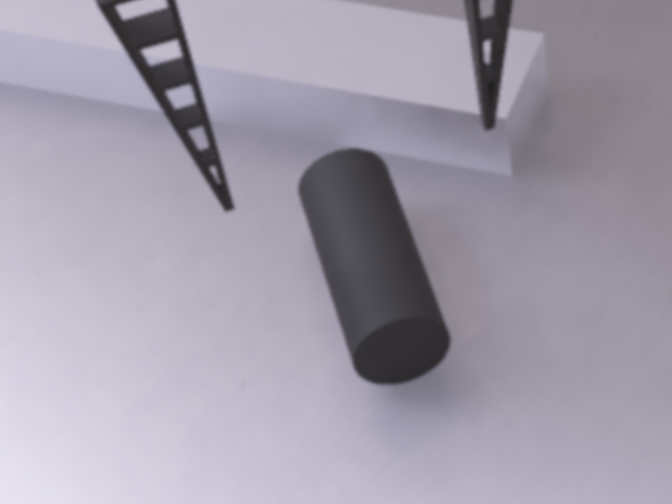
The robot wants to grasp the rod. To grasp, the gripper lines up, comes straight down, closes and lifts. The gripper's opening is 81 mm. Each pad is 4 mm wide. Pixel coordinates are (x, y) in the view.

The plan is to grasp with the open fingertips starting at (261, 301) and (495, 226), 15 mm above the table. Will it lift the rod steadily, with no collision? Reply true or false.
true
